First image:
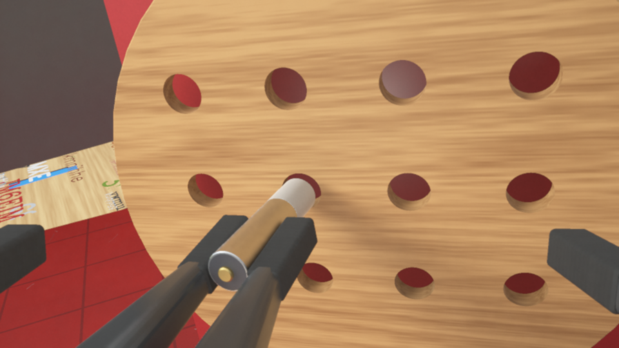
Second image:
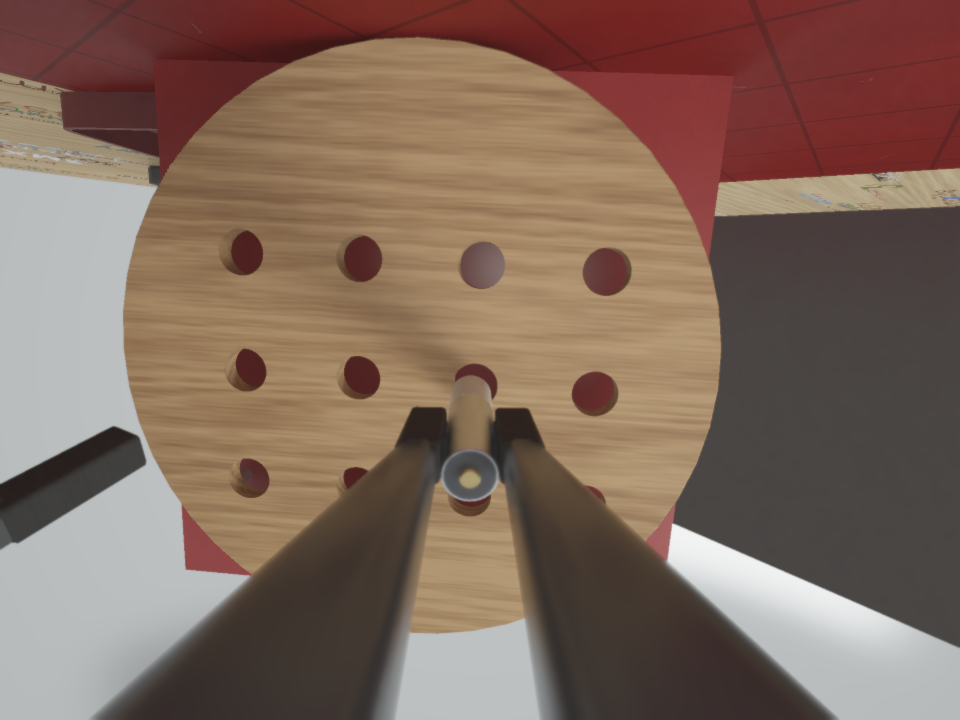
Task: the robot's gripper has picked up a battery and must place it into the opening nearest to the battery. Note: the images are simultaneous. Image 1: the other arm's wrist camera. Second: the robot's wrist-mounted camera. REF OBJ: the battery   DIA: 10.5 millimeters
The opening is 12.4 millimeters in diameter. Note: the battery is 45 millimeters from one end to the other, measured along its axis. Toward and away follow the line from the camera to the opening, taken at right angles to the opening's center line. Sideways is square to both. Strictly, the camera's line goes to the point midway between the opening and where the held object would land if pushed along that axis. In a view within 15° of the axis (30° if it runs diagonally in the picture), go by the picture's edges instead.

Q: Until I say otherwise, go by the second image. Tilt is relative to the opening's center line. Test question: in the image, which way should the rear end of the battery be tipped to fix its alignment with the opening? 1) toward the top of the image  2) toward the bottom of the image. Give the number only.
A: 1
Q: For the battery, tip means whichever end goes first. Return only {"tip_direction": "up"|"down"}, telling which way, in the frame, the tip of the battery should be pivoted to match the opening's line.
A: {"tip_direction": "down"}
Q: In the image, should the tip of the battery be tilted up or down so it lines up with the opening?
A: down
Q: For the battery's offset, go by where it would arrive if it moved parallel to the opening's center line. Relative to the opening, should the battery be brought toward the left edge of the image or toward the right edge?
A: It should be brought toward the right edge.
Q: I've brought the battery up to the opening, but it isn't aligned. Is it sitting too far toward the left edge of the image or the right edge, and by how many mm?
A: The left edge, 1 mm
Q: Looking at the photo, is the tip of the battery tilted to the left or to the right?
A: To the left.
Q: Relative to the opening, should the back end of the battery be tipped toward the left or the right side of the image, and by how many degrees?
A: Toward the left side, 5 degrees
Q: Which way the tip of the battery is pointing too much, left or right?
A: It points too much to the left.
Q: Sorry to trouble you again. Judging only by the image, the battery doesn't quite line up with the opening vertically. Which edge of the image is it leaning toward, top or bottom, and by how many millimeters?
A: Bottom, 1 mm
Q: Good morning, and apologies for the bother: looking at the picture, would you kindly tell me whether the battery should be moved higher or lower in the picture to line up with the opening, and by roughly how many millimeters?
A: Higher, by 1 mm
